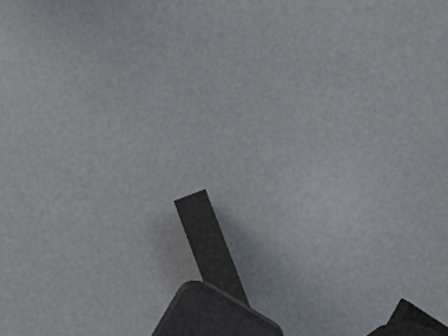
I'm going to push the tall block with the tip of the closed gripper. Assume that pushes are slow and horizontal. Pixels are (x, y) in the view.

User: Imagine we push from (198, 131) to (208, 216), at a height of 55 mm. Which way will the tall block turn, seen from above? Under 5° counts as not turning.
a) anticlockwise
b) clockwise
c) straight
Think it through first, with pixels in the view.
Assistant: In the view, it goes mostly down.
The center of mass is at (214, 257).
The push's line passes through the center of mass.
Pushing down, through the center of mass, slides it with almost no turn.
Answer: c
